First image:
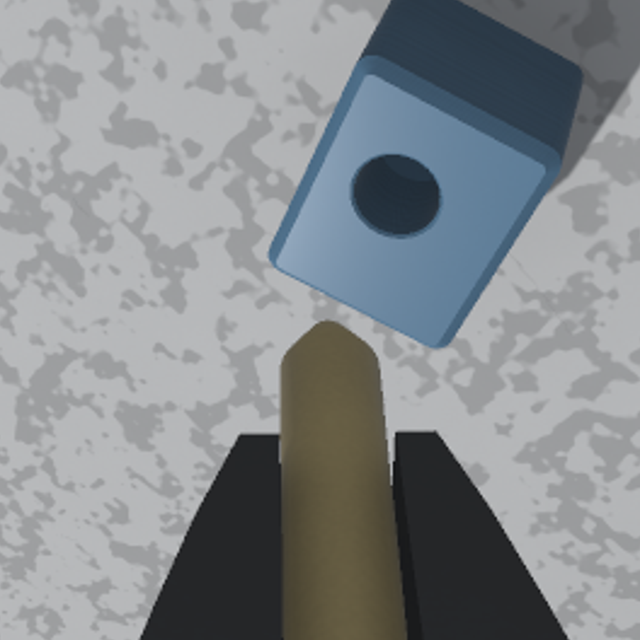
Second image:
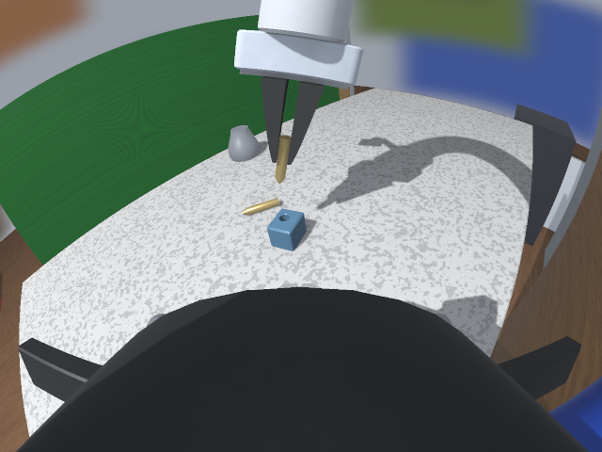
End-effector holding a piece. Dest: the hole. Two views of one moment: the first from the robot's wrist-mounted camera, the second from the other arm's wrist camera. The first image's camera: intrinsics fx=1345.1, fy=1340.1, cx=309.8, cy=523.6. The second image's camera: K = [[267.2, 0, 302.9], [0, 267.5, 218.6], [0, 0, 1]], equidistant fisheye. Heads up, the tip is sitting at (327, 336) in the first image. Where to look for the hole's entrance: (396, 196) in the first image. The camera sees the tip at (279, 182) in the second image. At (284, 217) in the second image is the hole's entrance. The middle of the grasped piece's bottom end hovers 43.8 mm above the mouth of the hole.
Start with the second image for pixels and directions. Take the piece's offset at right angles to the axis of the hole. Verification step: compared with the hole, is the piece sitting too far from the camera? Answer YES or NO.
YES

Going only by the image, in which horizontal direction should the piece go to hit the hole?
Leftward

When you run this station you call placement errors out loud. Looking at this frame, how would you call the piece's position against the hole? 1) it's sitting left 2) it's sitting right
2

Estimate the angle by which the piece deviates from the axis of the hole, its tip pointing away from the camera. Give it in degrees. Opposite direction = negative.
3.8

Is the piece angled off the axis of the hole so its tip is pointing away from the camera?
Yes

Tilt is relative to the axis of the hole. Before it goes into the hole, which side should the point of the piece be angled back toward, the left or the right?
It should be angled back toward the right.

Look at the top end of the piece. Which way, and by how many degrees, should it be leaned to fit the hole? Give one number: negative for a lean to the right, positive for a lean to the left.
+15.6°
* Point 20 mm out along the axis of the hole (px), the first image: (364, 271)
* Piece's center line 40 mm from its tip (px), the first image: (342, 587)
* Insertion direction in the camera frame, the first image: [0.25, -0.66, 0.70]
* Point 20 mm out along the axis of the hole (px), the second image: (281, 203)
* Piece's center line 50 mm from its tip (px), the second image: (285, 139)
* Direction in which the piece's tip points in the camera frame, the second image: [-0.16, 0.76, 0.63]
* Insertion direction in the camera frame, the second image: [0.12, 0.77, 0.63]
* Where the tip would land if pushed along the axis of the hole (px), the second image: (285, 214)
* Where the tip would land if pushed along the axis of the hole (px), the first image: (405, 158)
